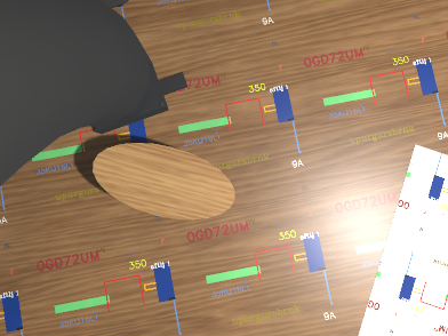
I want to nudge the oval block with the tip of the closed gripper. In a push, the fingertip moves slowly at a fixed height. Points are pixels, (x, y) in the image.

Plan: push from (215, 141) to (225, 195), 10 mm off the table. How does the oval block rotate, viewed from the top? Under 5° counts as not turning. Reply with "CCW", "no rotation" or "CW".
CW
